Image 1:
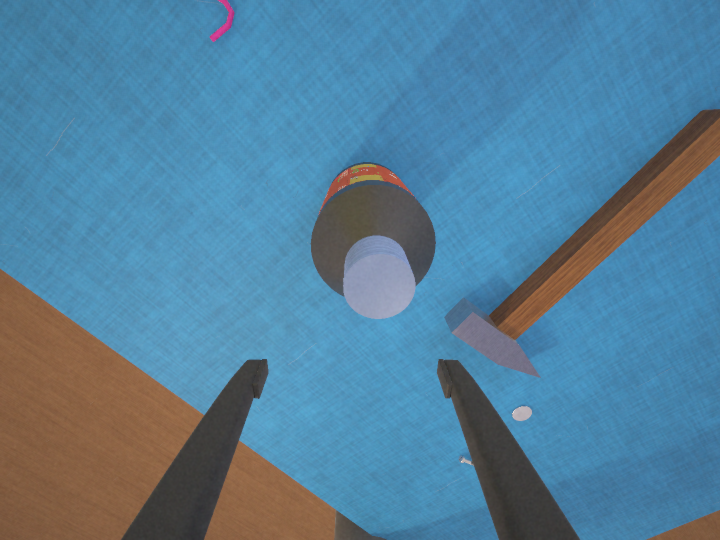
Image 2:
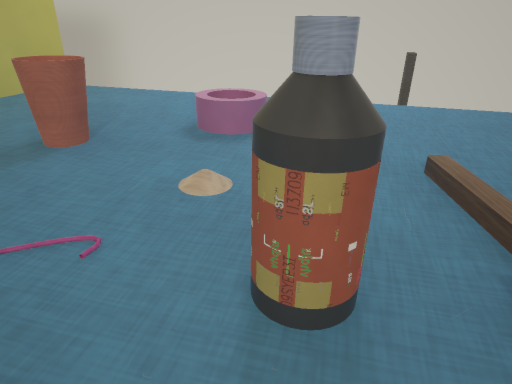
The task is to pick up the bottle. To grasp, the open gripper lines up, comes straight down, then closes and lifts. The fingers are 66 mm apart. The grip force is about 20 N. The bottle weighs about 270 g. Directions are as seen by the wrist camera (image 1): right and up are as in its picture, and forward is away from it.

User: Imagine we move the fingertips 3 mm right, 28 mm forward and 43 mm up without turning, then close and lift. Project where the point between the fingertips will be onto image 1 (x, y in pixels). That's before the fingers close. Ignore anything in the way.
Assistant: (361, 258)

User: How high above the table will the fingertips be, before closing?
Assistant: 118 mm

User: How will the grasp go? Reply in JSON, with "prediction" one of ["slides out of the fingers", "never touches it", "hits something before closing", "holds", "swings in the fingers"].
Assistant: {"prediction": "holds"}
